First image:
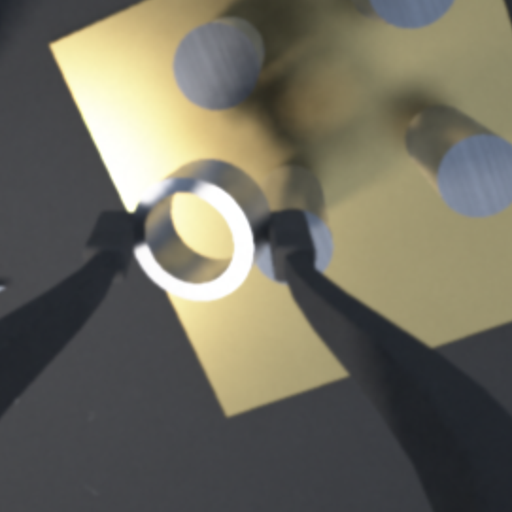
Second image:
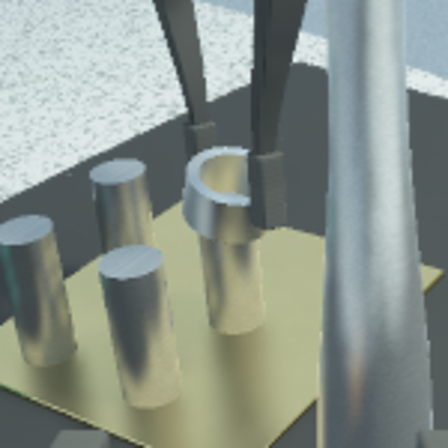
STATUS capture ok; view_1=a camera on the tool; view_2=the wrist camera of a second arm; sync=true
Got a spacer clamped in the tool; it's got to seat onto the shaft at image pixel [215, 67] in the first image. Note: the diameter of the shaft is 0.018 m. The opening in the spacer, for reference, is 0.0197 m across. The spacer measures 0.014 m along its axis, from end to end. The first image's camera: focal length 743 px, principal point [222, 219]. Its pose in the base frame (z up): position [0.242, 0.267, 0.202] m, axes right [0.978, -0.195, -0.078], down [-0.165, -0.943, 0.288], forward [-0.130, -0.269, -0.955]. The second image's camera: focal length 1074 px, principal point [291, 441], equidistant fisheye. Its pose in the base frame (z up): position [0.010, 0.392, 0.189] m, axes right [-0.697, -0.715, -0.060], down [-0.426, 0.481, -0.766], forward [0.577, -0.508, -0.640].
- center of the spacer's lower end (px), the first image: [214, 216]
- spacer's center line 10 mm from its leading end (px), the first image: [196, 233]
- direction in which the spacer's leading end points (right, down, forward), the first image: [0.35, -0.35, 0.87]
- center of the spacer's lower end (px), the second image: [228, 213]
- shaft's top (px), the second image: [130, 261]
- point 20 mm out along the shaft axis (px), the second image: [119, 195]
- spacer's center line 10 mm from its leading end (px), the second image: [232, 185]
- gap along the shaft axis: 3.8 mm
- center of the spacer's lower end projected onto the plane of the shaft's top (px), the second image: [229, 225]
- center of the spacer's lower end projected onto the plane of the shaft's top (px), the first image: [215, 211]
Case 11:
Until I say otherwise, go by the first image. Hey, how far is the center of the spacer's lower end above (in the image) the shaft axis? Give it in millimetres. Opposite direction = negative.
-31.3
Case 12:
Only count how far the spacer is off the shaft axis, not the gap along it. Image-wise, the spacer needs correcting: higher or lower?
Higher
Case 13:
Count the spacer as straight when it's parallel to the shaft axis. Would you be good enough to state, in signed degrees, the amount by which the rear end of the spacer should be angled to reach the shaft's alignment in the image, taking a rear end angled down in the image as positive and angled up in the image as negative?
-5°
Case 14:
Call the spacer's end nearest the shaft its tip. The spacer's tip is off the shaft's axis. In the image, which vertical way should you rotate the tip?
Down
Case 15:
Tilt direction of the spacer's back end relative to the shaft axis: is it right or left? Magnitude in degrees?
16° left
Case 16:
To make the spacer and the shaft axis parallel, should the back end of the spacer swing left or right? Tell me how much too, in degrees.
16° right
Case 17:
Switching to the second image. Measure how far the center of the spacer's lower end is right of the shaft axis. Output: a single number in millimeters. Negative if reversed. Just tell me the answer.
28.5
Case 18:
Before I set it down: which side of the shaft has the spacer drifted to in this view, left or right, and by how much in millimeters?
Right, 28.5 millimeters
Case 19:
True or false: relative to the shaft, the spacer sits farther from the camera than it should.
True
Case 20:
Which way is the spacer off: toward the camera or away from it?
Away from the camera, 12.8 mm.
